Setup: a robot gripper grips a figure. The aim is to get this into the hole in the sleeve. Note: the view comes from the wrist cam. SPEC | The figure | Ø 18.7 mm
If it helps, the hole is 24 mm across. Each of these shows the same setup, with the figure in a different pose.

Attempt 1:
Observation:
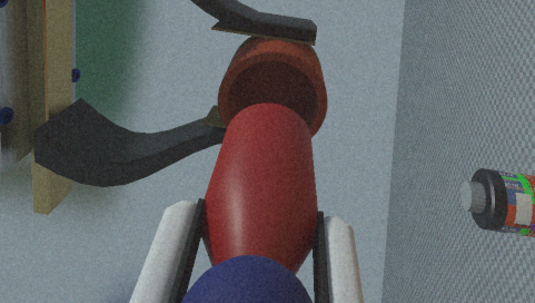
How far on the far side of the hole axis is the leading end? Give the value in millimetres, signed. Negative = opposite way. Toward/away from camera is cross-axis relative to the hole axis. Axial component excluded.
0.0
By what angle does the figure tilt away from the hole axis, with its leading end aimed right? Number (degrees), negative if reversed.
0
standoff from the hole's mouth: 19.2 mm

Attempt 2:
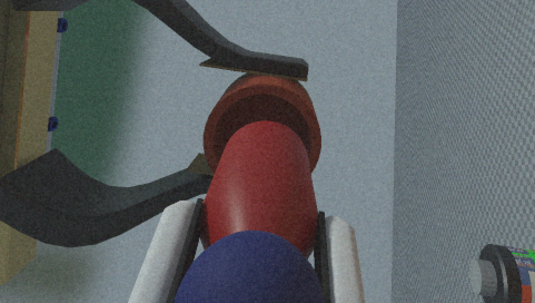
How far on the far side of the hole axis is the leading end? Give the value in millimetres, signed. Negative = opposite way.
0.6
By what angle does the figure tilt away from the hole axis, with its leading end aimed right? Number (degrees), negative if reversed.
0
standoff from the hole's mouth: 10.6 mm

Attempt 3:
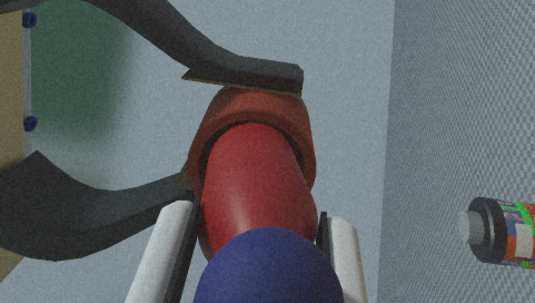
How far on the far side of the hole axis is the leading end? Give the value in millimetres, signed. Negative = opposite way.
-2.3
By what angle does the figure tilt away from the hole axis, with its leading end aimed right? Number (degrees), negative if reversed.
-5
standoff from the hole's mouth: 2.0 mm

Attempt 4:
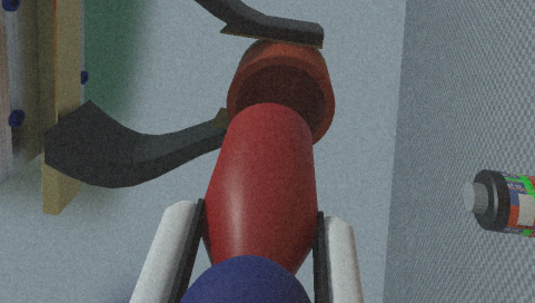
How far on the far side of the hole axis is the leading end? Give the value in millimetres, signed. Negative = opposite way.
-1.1
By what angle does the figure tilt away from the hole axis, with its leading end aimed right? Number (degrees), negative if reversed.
0
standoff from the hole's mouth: 20.2 mm

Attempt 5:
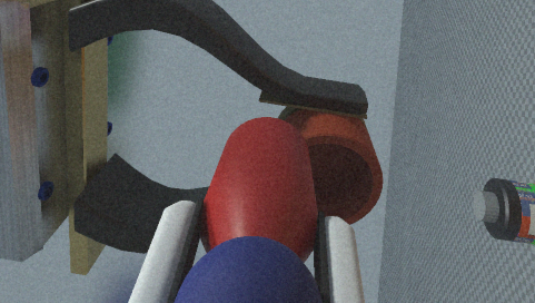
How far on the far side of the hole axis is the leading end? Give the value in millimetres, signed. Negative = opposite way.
-15.5
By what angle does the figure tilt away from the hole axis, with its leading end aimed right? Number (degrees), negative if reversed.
-1
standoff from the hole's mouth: 10.7 mm

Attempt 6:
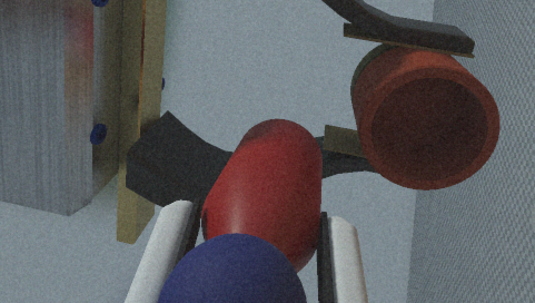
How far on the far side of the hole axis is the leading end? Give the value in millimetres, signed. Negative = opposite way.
1.1
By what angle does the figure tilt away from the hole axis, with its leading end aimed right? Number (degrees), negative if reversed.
0
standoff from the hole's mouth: 1.6 mm

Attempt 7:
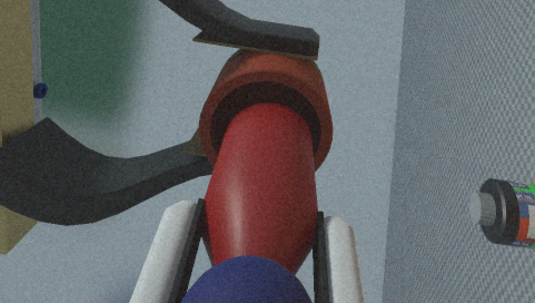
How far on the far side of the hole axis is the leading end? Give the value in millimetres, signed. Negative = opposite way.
1.8
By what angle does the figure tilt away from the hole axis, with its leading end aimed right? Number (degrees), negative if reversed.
0
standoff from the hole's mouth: 0.2 mm

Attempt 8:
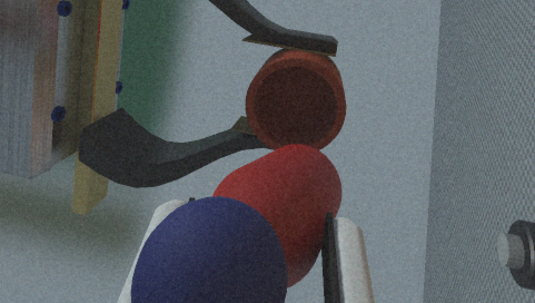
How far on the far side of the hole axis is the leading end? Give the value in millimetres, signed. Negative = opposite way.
7.8
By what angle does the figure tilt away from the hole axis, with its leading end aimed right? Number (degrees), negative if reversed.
12
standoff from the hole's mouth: 29.4 mm
